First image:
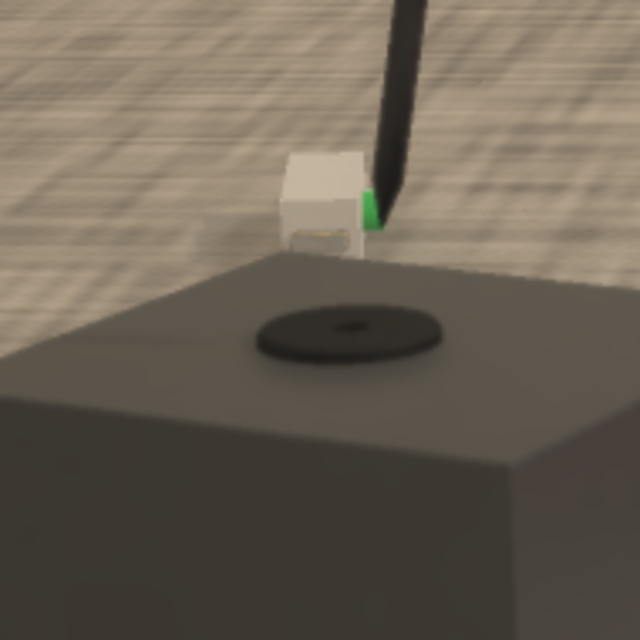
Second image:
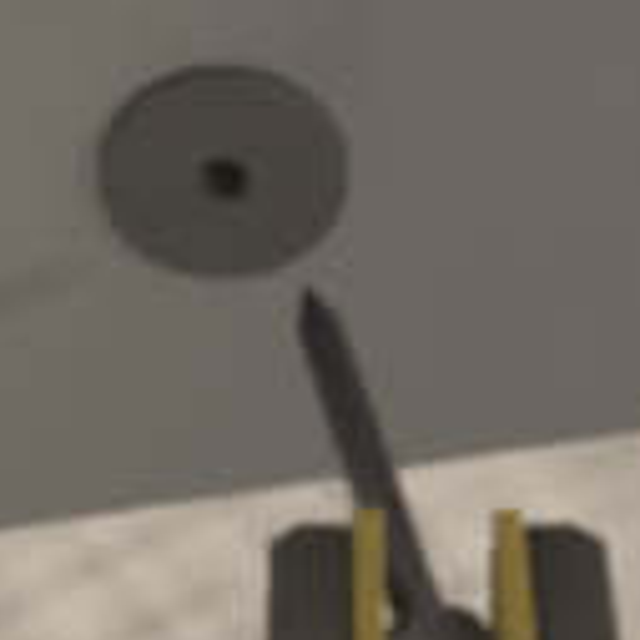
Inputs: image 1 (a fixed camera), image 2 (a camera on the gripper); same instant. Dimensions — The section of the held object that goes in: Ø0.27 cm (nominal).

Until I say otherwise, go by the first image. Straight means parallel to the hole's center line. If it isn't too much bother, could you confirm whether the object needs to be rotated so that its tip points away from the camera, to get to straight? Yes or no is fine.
No

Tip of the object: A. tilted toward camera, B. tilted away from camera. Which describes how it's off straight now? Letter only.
B

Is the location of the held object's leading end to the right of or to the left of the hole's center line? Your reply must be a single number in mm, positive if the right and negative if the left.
+3.0

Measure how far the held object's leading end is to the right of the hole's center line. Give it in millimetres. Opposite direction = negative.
+3.0

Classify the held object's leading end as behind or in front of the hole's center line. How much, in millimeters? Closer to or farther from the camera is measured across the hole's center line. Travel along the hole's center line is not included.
in front, 4.2 mm

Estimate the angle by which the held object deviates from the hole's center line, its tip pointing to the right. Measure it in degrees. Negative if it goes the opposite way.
-9
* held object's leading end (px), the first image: (381, 226)
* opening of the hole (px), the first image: (349, 326)
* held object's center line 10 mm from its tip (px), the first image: (396, 111)
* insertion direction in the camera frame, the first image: [0.02, 0.97, 0.25]
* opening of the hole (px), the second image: (222, 182)
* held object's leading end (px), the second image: (305, 287)
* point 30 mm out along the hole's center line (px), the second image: (204, 523)
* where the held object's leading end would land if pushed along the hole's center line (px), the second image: (305, 193)
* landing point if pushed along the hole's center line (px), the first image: (386, 336)

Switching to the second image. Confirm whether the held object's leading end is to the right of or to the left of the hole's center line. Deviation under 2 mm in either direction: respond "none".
right

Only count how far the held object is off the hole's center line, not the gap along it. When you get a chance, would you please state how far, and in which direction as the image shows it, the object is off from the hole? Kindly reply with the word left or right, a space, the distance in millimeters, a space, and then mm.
right 5.1 mm
